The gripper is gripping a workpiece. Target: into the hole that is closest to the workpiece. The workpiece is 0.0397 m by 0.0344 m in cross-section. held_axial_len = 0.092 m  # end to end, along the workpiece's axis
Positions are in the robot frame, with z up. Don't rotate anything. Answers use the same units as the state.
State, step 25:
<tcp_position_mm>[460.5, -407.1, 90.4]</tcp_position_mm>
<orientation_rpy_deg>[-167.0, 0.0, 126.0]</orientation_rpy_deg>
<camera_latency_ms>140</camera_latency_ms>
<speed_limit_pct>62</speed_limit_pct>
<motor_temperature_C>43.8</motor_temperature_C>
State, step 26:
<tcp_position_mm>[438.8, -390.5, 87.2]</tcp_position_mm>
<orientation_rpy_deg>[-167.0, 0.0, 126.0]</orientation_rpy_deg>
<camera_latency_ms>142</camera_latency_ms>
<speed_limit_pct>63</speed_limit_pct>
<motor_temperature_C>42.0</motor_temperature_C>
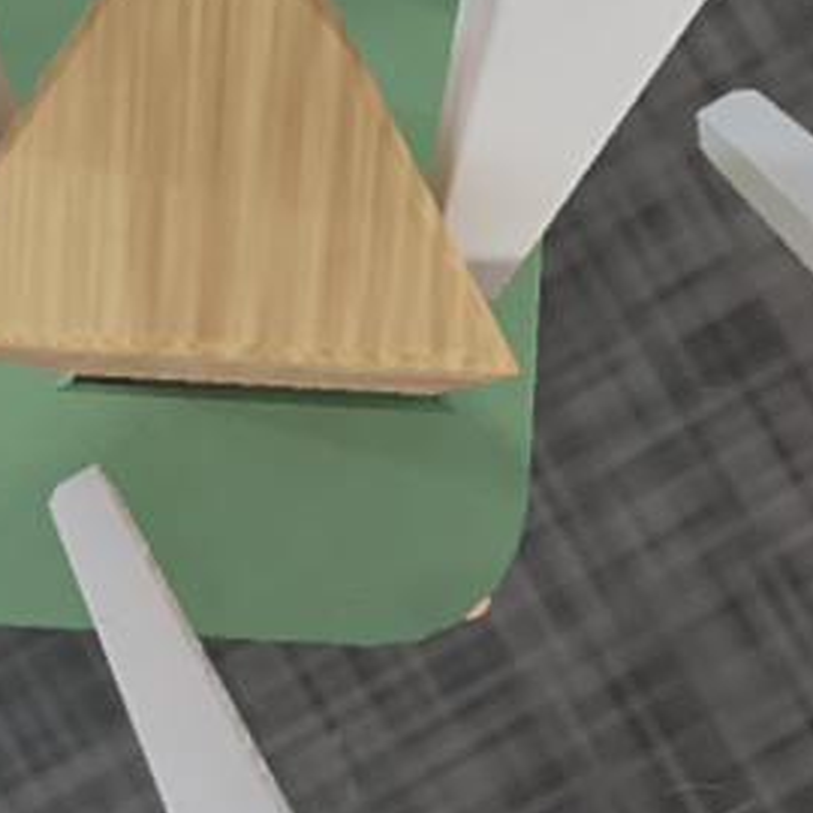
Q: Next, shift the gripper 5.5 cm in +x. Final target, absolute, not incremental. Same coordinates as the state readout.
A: [493.8, -390.5, 87.2]

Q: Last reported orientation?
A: [-167.0, 0.0, 126.0]

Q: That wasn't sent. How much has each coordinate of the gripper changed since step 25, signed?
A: [-21.7, 16.6, -3.2]
